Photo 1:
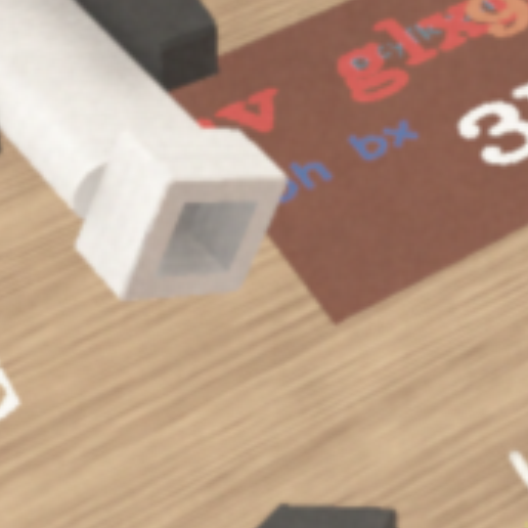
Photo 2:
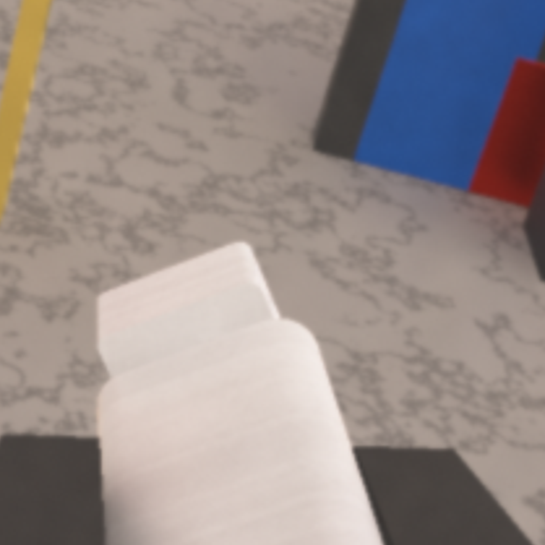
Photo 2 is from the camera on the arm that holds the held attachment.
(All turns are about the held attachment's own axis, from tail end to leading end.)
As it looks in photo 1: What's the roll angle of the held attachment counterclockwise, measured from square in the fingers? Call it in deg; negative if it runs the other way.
-25
